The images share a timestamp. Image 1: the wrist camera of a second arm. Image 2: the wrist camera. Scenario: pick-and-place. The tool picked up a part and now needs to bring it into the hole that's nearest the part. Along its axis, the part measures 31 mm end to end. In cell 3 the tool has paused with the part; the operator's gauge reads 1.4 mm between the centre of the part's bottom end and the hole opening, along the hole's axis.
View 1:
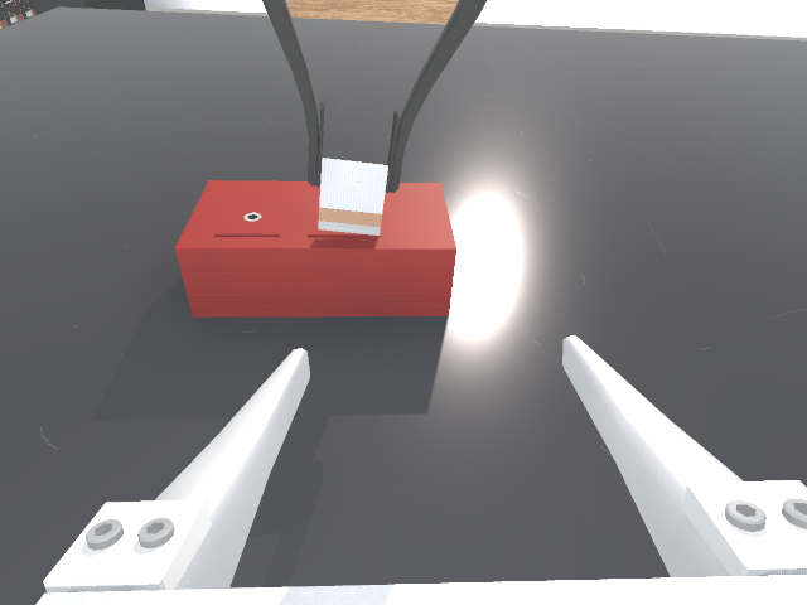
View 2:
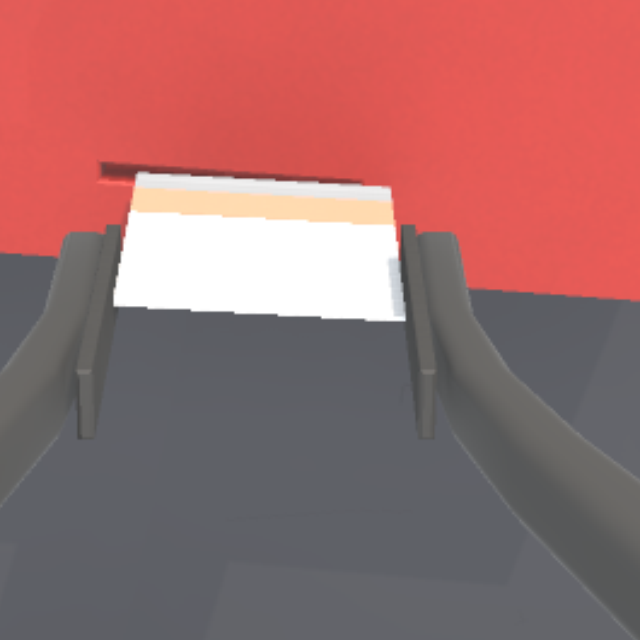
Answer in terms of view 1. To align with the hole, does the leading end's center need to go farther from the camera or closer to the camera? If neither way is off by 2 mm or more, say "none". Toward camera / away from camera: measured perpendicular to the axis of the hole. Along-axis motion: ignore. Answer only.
none
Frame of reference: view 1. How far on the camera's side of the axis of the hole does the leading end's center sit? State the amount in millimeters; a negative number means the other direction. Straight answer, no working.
-0.5
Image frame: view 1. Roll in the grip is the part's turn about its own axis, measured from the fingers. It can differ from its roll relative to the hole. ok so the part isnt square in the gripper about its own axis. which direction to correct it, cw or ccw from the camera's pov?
ccw
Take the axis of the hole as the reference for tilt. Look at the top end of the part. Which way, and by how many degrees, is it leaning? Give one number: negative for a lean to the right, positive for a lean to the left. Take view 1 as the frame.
-6°
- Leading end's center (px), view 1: (349, 232)
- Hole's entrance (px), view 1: (340, 236)
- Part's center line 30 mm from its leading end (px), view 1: (355, 163)
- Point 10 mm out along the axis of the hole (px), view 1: (339, 214)
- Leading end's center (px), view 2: (263, 183)
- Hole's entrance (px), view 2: (228, 181)
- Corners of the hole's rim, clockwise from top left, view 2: (99, 164), (360, 182), (359, 199), (99, 180)
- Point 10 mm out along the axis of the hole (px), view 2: (215, 218)
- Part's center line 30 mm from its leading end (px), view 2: (259, 308)
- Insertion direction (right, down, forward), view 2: [0.10, -0.37, 0.92]
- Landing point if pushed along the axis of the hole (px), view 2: (265, 178)
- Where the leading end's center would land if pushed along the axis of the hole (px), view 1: (349, 235)
